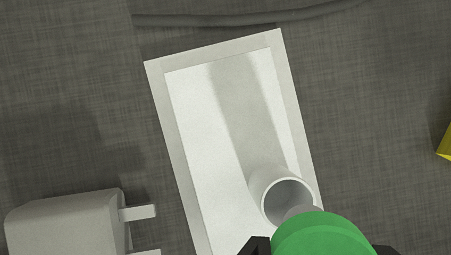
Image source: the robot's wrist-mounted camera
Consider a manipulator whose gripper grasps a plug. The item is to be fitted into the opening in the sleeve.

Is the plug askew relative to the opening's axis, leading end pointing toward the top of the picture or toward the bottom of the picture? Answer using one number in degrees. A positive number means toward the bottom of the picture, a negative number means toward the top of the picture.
-4.9
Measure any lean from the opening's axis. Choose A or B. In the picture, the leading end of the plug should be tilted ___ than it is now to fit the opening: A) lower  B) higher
A
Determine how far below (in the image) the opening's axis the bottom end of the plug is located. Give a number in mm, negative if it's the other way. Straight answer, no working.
3.0
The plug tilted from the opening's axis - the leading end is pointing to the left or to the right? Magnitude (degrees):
Right, 10.7 degrees
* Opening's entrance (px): [288, 204]
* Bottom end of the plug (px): [306, 226]
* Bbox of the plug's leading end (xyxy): [282, 204, 330, 248]
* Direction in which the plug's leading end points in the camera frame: [0.12, -0.14, 0.98]
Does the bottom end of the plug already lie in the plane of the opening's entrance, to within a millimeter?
No
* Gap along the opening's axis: 13.9 mm
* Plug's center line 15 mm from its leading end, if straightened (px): [325, 248]
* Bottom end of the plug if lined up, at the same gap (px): [300, 218]
